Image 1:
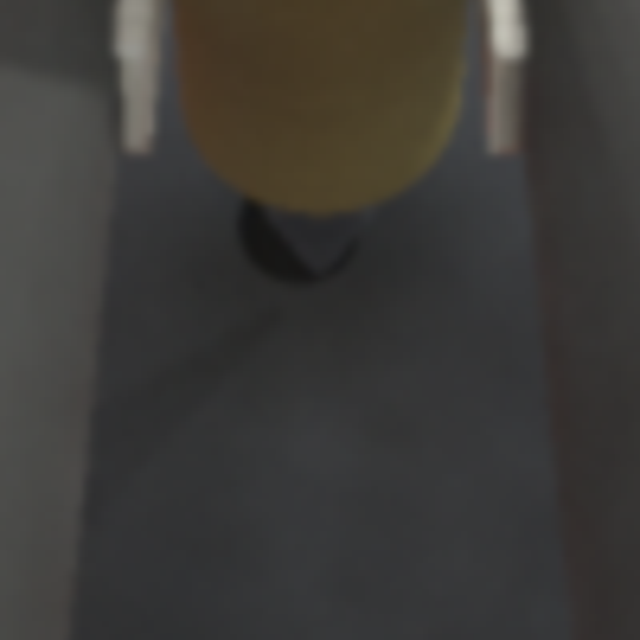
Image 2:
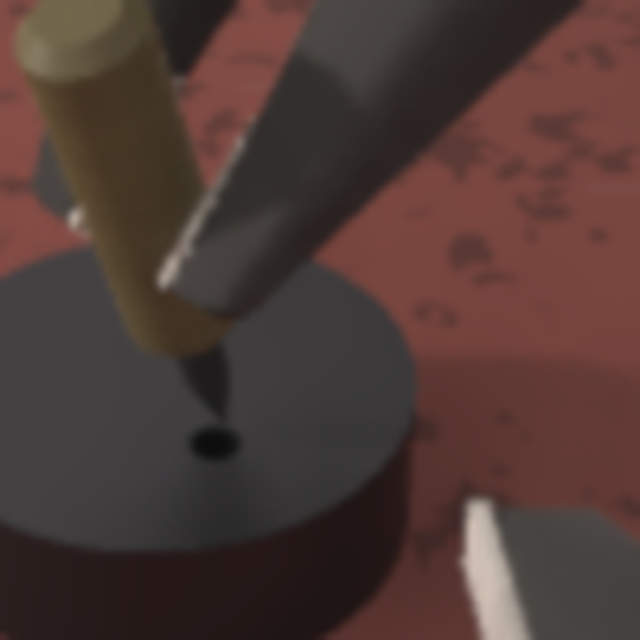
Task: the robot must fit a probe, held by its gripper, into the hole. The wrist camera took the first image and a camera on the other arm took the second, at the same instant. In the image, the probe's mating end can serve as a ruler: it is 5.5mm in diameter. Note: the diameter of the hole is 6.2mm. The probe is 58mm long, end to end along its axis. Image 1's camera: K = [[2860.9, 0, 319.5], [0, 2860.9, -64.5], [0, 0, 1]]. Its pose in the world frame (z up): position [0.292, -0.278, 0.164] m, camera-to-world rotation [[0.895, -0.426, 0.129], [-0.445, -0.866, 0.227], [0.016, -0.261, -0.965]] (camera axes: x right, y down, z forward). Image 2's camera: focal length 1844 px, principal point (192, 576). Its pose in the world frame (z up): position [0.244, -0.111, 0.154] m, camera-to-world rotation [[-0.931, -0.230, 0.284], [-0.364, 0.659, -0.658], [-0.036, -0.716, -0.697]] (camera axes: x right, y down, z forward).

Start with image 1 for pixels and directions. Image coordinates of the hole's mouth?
(298, 223)
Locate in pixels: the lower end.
(320, 266)
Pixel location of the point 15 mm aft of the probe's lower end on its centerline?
(320, 125)
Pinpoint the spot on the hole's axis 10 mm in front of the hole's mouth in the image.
(300, 189)
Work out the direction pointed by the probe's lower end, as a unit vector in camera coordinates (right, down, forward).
[0.00, 0.52, 0.85]
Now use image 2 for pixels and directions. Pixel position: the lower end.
(223, 419)
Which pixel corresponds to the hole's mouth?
(214, 443)
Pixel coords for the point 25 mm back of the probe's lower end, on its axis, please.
(169, 270)
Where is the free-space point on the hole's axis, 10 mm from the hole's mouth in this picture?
(212, 372)
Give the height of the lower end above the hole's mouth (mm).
1
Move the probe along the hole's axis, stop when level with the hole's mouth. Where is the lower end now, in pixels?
(224, 429)
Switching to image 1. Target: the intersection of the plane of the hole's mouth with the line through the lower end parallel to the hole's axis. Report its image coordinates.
(319, 271)
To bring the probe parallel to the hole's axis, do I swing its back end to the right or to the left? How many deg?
1° right
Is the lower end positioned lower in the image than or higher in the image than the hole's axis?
Lower
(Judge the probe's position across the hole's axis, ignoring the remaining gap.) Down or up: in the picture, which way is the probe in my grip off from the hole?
down
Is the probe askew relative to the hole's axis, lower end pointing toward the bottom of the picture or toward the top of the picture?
Down
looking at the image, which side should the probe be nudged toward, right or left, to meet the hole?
left
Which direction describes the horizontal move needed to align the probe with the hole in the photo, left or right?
Left
